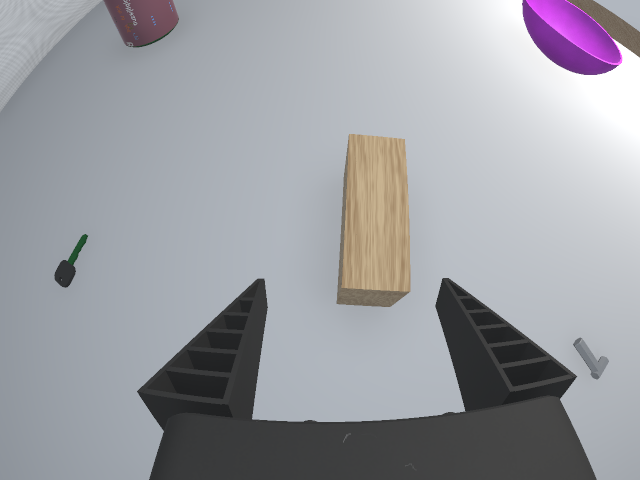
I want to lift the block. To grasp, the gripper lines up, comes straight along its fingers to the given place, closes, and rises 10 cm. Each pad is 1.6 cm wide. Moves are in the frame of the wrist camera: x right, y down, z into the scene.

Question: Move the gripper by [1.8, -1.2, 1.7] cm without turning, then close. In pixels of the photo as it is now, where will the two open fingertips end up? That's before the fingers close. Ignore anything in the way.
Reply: [308, 262] and [459, 262]

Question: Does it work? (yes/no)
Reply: yes

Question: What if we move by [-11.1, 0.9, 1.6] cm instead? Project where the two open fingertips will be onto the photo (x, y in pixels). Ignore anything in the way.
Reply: [87, 295] and [204, 304]

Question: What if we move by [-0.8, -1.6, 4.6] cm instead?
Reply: [265, 252] and [398, 253]

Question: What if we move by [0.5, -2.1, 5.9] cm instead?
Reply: [290, 243] and [414, 243]

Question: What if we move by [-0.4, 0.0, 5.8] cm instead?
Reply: [275, 278] and [400, 278]

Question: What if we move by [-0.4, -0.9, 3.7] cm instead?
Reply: [269, 265] and [408, 266]

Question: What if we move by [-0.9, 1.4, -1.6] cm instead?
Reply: [237, 333] and [429, 332]

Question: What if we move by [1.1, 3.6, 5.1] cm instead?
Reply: [300, 339] and [424, 336]
